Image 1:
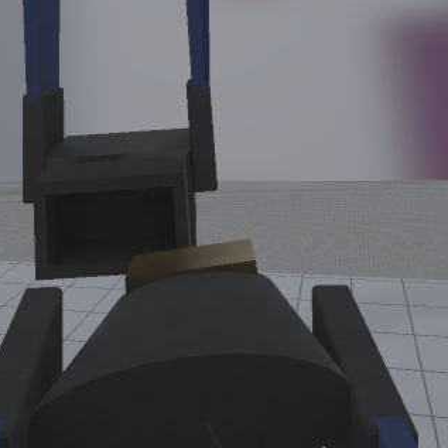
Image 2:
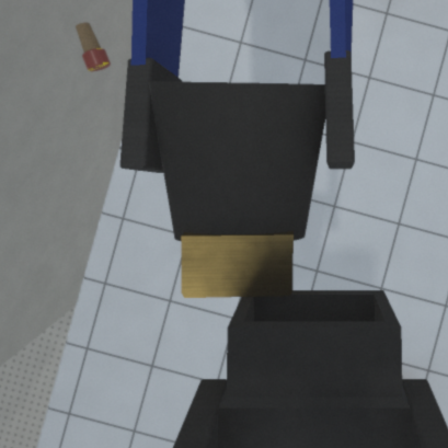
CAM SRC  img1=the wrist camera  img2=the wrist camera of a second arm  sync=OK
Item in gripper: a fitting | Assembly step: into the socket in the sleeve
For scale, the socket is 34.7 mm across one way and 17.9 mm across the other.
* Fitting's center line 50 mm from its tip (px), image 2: [241, 119]
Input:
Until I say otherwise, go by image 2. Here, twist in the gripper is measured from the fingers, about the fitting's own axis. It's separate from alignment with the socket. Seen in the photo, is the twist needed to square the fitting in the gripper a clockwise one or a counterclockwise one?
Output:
It's a clockwise twist.
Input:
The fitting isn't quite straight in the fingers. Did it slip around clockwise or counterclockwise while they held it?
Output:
It slipped around counterclockwise, 8 degrees.
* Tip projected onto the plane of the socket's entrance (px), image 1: [196, 273]
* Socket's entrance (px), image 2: [314, 306]
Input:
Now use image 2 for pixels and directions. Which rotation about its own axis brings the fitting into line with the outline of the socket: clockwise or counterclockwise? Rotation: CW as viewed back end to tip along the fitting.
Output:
Clockwise
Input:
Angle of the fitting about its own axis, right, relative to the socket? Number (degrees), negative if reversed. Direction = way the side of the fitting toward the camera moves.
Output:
4
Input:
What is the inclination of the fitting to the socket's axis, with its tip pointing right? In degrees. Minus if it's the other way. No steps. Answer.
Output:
0
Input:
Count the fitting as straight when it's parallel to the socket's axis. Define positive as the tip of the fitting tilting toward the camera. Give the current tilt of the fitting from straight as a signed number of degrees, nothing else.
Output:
-7
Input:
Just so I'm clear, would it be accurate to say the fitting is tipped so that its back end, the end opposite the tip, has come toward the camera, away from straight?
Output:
Yes
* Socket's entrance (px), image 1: [110, 226]
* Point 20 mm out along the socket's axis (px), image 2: [314, 230]
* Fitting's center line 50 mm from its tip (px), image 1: [189, 382]
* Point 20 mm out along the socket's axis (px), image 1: [96, 261]
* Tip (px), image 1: [196, 275]
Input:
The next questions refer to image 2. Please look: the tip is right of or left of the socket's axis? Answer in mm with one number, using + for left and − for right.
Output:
20.9
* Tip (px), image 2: [240, 285]
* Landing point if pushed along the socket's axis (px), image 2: [240, 289]
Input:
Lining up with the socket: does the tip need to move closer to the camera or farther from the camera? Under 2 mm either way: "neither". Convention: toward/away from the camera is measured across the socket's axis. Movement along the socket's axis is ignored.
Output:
Closer
